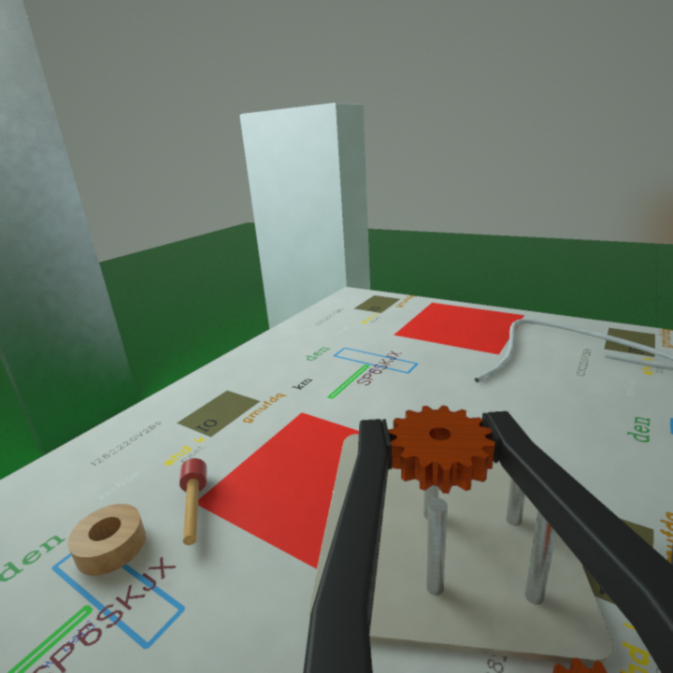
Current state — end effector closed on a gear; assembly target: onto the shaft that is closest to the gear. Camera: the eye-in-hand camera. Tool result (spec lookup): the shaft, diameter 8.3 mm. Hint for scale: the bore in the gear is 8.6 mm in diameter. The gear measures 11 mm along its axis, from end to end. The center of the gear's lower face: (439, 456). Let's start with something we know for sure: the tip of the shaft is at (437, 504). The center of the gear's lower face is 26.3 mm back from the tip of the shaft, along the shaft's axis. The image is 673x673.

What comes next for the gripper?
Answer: It's lined up and straight, so guide it straight on.
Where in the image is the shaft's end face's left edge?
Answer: (428, 503)
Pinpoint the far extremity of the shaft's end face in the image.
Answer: (438, 497)
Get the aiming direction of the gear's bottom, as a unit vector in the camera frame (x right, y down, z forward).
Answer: [0.08, 0.91, 0.41]
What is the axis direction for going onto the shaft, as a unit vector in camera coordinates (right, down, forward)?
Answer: [0.07, 0.91, 0.41]
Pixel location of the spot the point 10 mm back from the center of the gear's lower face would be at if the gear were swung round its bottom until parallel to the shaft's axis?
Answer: (440, 436)
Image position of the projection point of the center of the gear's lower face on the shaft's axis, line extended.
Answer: (439, 456)
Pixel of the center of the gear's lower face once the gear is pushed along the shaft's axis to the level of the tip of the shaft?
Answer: (437, 504)
